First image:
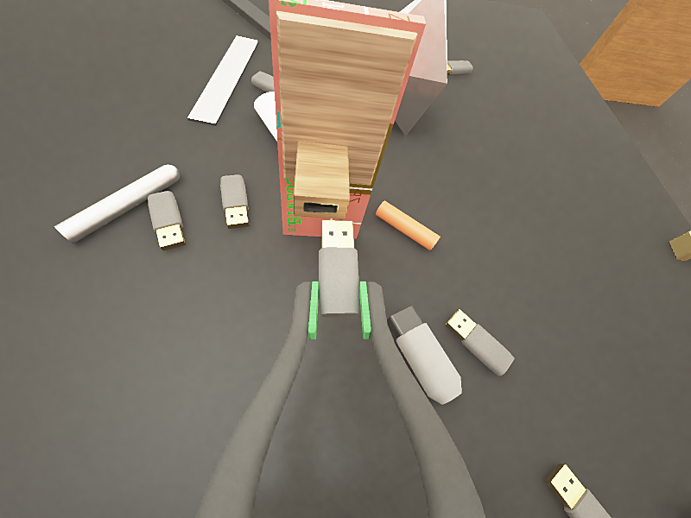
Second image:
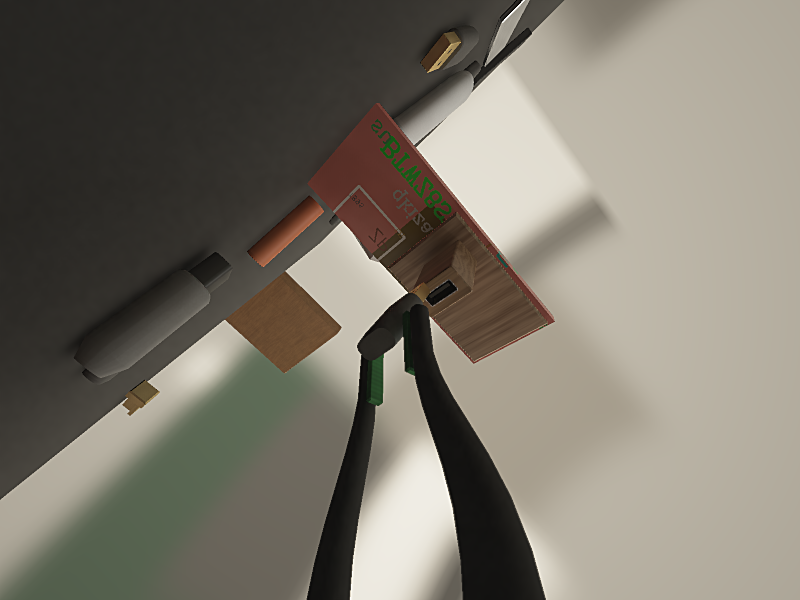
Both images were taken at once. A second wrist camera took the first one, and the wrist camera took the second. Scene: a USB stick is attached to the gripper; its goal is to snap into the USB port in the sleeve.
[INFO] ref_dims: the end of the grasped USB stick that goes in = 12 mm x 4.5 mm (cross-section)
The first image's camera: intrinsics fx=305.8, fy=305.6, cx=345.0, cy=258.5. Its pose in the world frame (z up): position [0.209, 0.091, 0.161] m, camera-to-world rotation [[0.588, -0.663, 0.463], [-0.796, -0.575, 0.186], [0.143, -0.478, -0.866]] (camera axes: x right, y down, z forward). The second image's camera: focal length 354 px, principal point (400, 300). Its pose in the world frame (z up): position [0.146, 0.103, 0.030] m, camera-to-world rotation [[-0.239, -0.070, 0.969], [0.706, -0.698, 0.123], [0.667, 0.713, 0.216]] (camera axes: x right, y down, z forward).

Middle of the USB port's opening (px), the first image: (320, 208)
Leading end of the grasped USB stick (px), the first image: (336, 222)
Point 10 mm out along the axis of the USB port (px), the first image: (320, 229)
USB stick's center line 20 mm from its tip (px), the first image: (338, 270)
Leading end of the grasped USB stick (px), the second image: (416, 294)
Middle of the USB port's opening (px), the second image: (440, 293)
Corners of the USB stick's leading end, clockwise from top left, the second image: (401, 298), (423, 281), (431, 290), (408, 307)
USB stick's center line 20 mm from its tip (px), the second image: (396, 318)
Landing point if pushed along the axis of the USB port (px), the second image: (417, 291)
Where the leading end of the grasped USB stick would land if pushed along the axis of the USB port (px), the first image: (336, 218)

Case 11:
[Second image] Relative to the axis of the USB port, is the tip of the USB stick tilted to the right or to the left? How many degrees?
8° right

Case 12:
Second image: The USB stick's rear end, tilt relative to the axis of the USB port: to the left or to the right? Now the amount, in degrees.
8° left

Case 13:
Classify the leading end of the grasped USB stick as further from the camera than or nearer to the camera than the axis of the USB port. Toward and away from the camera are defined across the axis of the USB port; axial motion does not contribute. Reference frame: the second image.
Further

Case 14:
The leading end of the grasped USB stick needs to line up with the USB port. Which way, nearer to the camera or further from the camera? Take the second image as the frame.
Nearer

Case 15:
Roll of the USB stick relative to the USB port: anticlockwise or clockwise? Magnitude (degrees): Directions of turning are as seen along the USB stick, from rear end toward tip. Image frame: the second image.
1° anticlockwise

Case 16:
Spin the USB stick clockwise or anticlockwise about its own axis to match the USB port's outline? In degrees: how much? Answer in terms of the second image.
1° clockwise

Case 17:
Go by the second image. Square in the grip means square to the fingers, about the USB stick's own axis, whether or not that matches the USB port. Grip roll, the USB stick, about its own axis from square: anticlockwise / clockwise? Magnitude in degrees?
5° clockwise

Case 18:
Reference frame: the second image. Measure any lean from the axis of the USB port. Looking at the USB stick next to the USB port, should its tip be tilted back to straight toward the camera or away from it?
Its tip should be tilted back toward the camera.

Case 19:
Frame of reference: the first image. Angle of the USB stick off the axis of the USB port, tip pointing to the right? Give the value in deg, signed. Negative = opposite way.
-1

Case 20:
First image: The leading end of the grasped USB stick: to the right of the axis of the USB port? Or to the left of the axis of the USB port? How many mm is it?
6 mm right

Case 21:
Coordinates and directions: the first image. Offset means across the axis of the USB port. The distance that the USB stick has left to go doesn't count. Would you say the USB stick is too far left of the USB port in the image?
No
